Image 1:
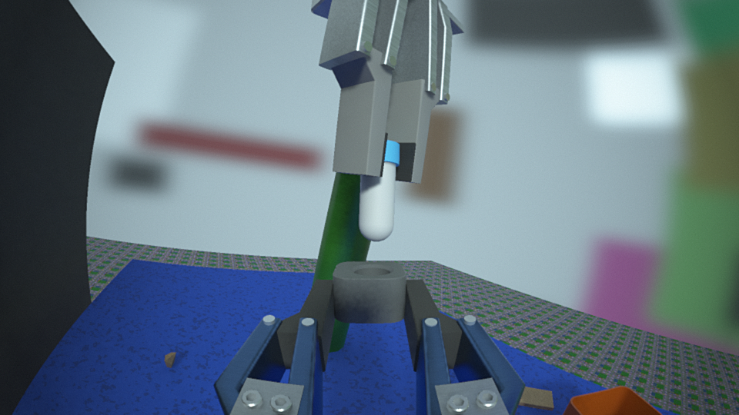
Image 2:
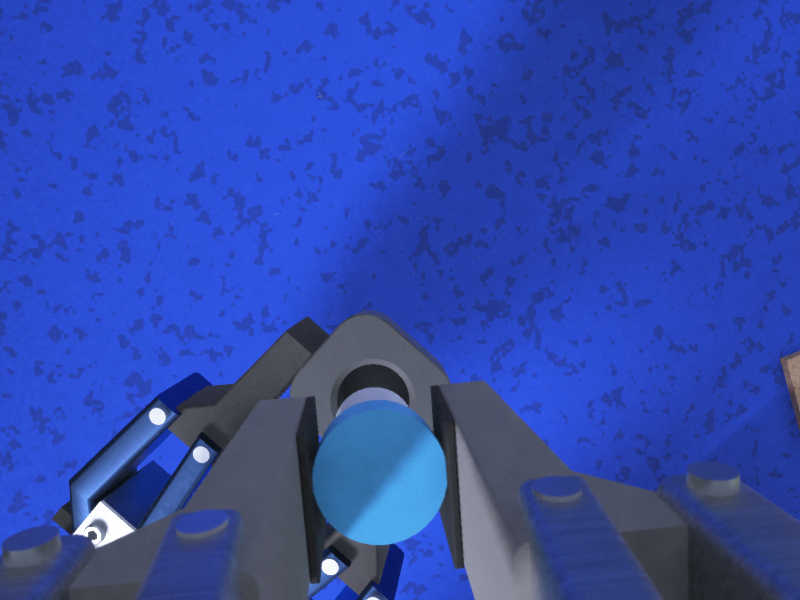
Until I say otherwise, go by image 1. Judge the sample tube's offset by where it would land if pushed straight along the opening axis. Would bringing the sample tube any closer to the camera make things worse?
Yes
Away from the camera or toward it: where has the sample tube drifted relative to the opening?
Toward it
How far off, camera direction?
1 mm too close to the camera.
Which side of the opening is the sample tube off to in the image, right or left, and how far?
Right, 2 mm
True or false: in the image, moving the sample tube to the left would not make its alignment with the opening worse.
True
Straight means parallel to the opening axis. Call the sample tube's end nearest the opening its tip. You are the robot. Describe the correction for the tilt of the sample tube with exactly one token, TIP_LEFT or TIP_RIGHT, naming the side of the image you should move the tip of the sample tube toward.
TIP_RIGHT
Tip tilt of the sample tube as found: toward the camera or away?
As found, the tip is tilted 4.1° toward the camera.
